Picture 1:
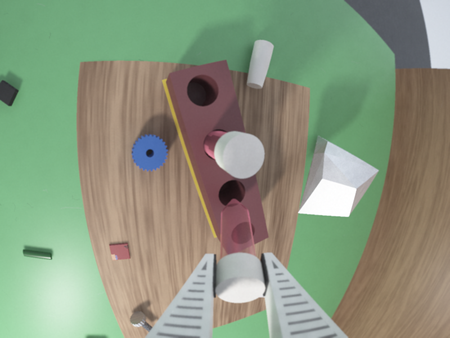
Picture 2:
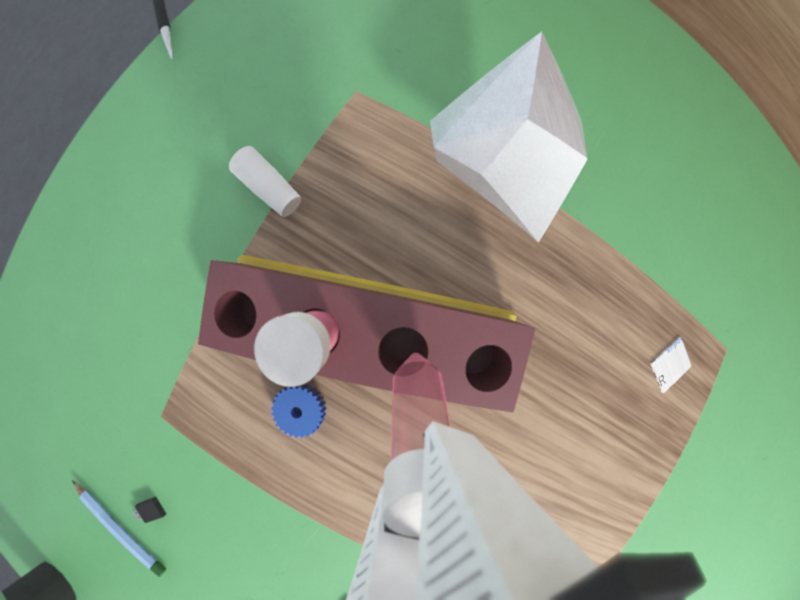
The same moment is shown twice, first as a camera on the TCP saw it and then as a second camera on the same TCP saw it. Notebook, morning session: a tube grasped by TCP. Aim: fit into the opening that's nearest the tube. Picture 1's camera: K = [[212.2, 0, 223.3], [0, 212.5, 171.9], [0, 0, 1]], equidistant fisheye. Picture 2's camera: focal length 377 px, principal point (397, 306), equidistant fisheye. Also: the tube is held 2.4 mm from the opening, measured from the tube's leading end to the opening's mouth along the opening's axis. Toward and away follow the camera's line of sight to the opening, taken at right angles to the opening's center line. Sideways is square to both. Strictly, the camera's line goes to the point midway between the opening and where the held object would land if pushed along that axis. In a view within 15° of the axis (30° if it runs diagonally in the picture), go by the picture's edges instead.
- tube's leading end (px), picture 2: (415, 357)
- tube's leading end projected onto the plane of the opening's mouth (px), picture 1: (232, 200)
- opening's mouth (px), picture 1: (232, 193)
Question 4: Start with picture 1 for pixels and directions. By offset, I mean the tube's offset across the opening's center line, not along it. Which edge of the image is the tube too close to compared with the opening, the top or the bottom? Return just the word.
bottom
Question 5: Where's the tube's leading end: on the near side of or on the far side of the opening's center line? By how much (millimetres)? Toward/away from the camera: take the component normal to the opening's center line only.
far side, 5 mm
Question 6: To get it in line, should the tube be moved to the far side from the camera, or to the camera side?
To the camera side, 5 mm.
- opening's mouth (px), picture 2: (403, 352)
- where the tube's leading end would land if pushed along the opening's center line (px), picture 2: (415, 356)
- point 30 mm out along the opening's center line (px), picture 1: (249, 209)
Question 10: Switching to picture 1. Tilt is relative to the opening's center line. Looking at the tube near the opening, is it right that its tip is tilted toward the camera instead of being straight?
No
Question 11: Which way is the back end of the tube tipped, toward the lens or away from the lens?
Toward the lens
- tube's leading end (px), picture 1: (234, 201)
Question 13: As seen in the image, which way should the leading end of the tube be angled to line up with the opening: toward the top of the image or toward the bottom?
bottom
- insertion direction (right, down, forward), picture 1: [-0.32, -0.25, 0.91]
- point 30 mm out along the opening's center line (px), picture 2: (405, 367)
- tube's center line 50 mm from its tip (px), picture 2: (421, 441)
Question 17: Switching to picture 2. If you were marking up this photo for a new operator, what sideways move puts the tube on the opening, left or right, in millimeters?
Left, 5 mm
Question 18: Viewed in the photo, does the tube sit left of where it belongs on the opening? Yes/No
No
